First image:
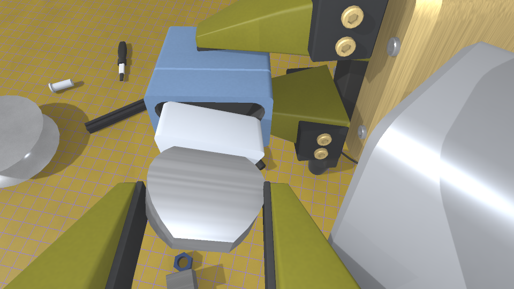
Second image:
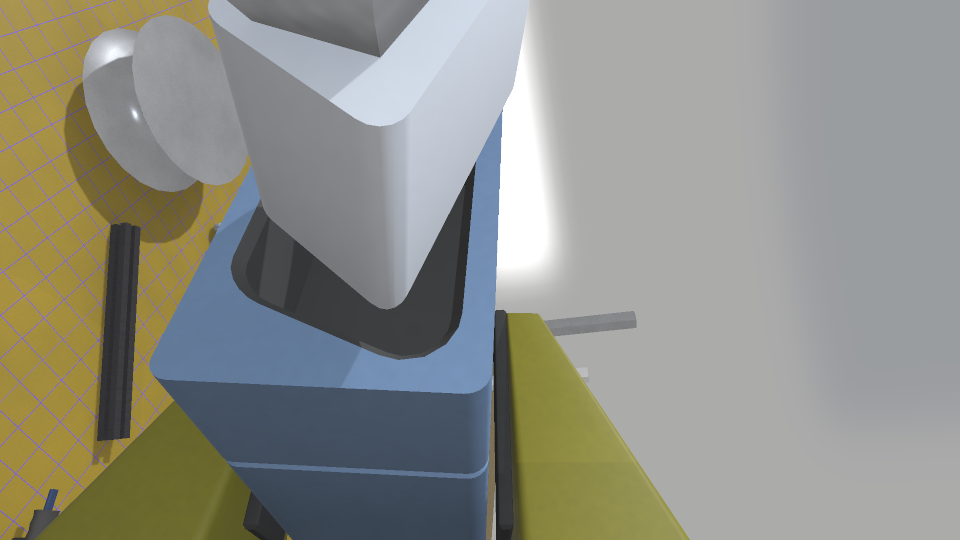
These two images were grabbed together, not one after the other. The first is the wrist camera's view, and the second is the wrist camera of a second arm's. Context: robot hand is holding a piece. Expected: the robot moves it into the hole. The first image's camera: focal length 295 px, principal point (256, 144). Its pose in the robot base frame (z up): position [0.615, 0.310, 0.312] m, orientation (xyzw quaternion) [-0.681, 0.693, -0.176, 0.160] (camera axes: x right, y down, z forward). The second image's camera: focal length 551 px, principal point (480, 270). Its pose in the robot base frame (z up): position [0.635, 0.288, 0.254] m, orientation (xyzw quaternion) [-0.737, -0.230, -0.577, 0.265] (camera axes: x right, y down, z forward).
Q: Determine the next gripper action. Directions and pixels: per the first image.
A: Tilt the piece's tail end 7° away from the viewer, pivoting on its leading end. Roll it 15° anticlockwise, as seen from its tail end. Shift the piece 2.3 mm away from the viewer. Then push it straight in.
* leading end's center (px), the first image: (210, 125)
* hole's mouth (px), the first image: (211, 123)
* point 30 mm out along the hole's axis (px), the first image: (200, 218)
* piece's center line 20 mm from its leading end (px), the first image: (207, 180)
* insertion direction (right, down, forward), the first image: [-0.02, -0.76, 0.65]
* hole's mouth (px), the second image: (369, 189)
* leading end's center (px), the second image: (394, 161)
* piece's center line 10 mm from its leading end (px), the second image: (392, 32)
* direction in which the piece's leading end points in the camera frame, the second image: [-0.11, 0.62, 0.78]
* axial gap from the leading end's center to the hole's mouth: 3.0 mm
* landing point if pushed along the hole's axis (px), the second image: (398, 191)
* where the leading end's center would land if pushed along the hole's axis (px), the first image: (211, 117)
